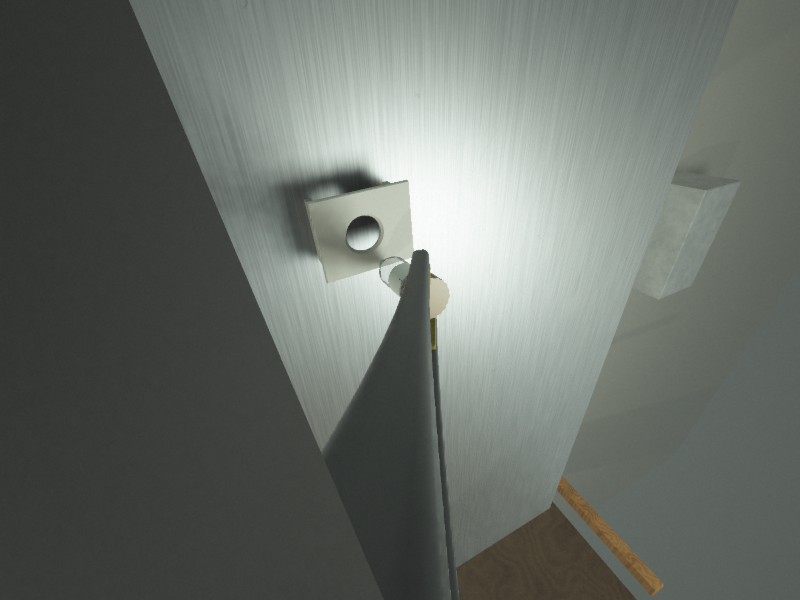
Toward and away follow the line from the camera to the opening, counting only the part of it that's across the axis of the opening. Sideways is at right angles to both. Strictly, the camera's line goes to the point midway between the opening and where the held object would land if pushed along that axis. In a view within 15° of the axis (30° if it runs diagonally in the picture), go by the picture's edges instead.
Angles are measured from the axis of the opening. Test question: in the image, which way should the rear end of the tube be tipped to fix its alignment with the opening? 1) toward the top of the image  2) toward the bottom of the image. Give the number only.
2
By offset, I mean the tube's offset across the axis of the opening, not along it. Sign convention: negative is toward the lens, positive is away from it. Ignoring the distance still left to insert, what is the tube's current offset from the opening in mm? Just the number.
17
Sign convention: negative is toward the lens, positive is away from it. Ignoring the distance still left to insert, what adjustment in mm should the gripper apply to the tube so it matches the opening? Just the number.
-17
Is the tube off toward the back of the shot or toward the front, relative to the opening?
Toward the back
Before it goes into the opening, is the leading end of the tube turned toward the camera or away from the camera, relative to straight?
away
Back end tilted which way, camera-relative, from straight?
Toward the camera.
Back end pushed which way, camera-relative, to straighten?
Away from the camera.
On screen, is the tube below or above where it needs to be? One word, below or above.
below
